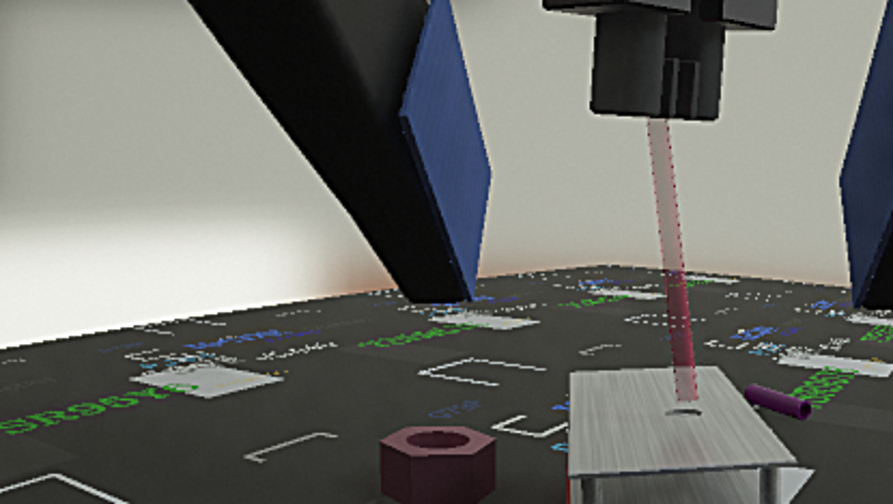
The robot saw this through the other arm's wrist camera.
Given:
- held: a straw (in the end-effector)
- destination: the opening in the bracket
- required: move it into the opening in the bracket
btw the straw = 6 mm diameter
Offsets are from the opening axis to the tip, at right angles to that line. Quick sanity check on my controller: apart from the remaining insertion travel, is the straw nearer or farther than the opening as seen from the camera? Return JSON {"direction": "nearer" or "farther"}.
{"direction": "nearer"}
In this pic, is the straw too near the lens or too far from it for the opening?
Too near
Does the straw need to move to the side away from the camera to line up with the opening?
Yes
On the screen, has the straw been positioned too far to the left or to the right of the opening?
It has been positioned too far to the right.
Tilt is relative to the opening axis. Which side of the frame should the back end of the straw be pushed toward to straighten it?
Right
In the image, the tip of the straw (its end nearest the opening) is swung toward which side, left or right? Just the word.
right
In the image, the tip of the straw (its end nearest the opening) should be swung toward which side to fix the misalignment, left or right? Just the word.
left
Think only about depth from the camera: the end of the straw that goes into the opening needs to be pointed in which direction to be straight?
Away from the camera
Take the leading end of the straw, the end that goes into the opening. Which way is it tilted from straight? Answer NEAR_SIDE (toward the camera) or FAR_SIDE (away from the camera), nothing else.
NEAR_SIDE
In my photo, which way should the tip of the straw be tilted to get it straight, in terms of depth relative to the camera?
Away from the camera
